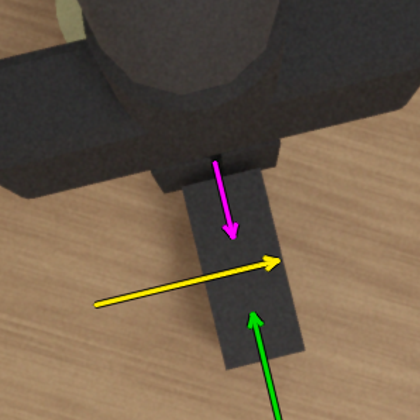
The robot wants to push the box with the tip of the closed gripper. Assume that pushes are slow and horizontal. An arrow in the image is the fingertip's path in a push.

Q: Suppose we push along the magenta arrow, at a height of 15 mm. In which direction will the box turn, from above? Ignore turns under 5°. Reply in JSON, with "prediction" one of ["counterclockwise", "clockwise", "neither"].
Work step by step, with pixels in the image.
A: The push goes from (215, 162) to (233, 236).
In the image, it goes mostly down.
The center of mass is at (243, 274).
The push's line passes through the center of mass.
Pushing down, through the center of mass, slides it with almost no turn.
Answer: {"prediction": "neither"}
